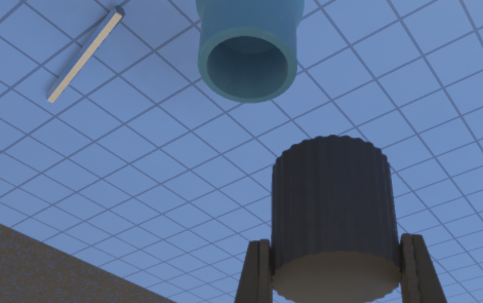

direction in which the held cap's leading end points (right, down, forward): [-0.01, -0.87, 0.48]
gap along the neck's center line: 20.6 mm
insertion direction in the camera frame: [-0.01, -0.87, 0.49]
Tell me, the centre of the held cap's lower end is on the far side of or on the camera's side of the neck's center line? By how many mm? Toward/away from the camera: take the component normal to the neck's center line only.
14.9 mm to the far side
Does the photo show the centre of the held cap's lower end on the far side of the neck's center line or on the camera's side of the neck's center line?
far side
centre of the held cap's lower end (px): (330, 173)
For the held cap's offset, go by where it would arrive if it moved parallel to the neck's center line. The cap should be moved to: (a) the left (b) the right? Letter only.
a
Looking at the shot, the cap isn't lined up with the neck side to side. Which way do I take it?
Left
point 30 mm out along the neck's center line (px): (243, 168)
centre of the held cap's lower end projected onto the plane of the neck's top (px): (326, 111)
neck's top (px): (247, 69)
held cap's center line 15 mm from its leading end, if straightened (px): (333, 224)
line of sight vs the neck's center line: 43°
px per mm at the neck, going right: 4.1
